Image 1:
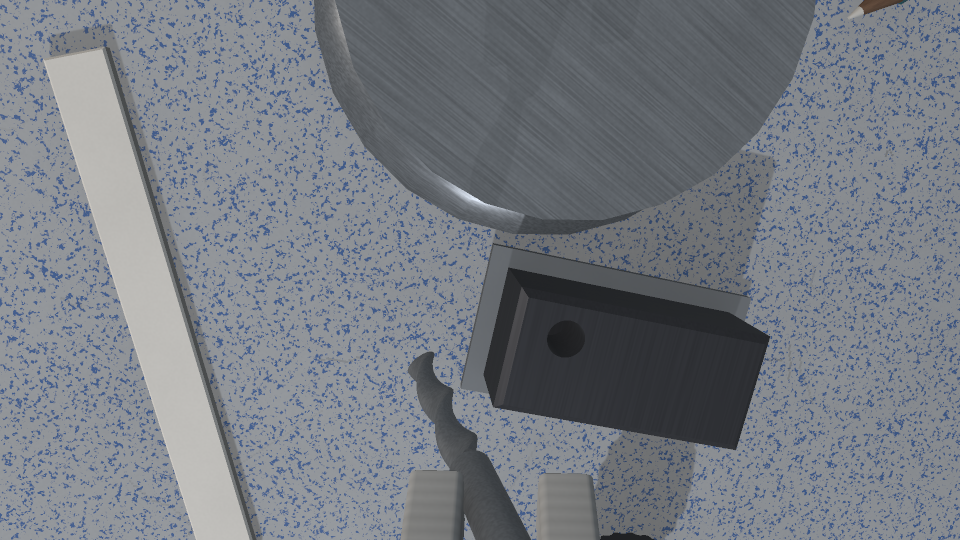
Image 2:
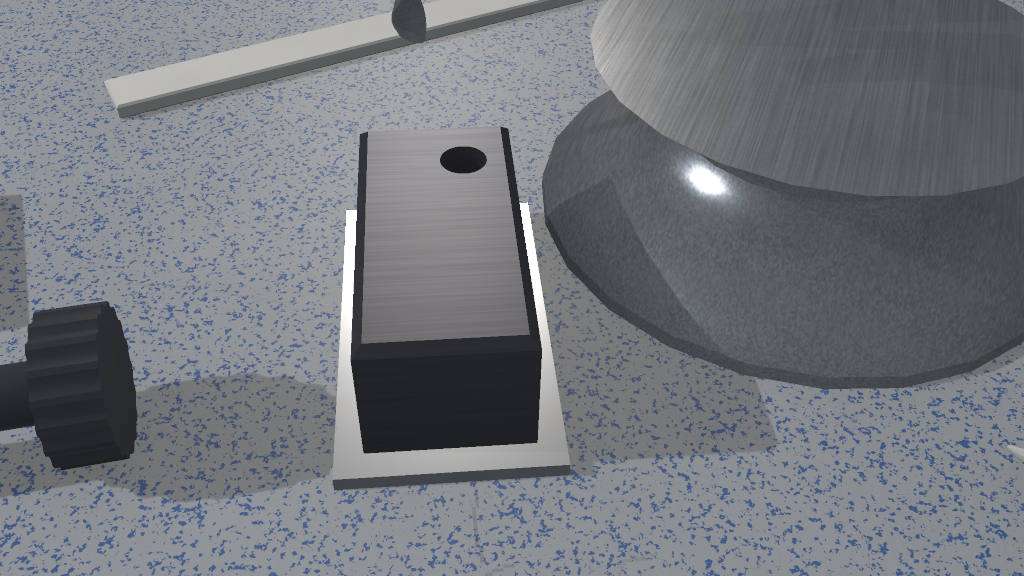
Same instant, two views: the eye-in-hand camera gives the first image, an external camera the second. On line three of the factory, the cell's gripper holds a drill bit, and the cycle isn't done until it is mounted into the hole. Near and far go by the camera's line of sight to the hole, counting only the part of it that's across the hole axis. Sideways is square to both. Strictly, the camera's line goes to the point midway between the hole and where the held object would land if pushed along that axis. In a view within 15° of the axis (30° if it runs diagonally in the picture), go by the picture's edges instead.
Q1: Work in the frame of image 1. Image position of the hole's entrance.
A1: [566, 339]

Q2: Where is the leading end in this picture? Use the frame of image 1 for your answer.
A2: [421, 362]

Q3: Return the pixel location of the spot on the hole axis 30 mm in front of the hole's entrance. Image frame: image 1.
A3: [596, 380]

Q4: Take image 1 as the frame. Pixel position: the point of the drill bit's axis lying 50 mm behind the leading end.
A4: [477, 485]

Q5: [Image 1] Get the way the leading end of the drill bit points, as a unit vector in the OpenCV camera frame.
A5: [-0.27, -0.30, 0.92]

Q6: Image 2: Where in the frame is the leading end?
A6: [411, 35]

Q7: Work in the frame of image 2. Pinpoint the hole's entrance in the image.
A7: [463, 159]

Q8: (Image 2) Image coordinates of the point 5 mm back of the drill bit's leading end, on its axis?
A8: [408, 17]

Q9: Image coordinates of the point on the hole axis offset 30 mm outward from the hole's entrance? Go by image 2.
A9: [460, 26]

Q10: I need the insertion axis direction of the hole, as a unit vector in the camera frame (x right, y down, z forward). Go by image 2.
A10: [-0.01, 0.74, 0.68]

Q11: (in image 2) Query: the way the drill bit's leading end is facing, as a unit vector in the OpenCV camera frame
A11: [0.04, 0.58, 0.81]

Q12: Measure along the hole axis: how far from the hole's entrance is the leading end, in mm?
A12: 9.6 mm

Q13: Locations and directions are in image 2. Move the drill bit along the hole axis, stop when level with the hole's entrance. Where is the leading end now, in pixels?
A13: [413, 73]

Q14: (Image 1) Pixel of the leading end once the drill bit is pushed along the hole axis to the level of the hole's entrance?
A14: [420, 350]

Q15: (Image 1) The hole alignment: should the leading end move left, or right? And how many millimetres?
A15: right, 34.6 mm

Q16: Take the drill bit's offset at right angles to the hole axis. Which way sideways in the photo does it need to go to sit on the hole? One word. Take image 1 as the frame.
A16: right

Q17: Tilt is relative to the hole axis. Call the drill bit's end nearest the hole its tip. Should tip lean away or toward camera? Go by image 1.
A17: away

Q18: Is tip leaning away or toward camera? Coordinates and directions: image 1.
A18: toward

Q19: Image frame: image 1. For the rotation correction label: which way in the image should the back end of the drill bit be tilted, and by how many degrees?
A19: Left, 7°

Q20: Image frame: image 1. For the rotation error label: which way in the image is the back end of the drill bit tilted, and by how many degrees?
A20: Right, 7°

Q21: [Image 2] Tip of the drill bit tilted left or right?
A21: Right

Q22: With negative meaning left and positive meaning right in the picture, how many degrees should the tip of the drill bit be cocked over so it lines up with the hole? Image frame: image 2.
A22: -4°
